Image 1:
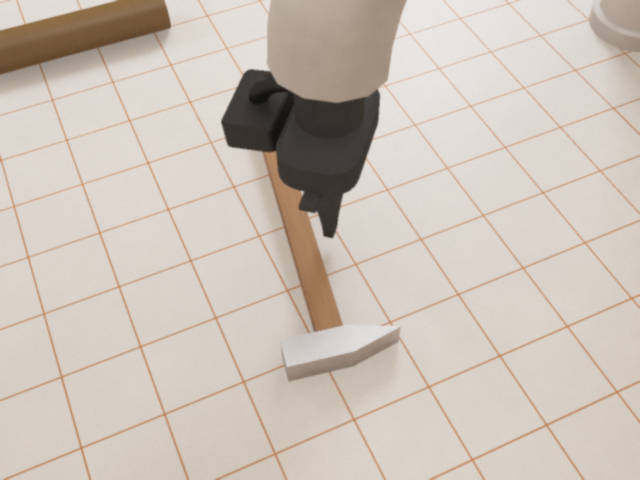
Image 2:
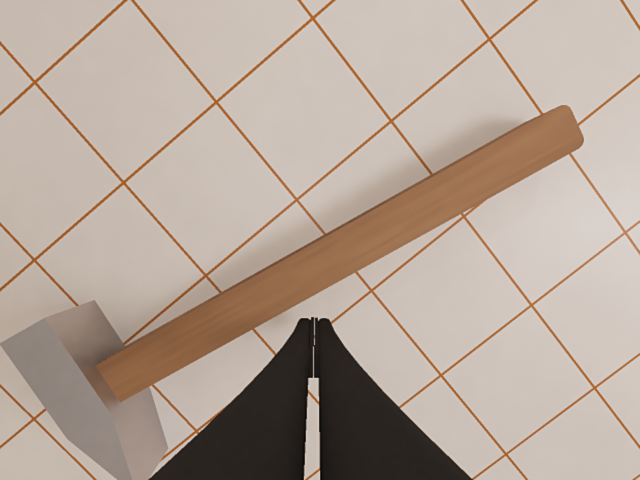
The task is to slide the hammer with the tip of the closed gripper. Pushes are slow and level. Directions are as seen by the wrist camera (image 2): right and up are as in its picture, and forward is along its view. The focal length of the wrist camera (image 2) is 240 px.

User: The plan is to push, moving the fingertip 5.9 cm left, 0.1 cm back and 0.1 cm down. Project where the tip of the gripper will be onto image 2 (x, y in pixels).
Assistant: (184, 330)

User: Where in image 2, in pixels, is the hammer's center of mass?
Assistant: (130, 362)

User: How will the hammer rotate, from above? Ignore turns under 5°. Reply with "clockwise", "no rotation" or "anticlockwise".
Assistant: anticlockwise
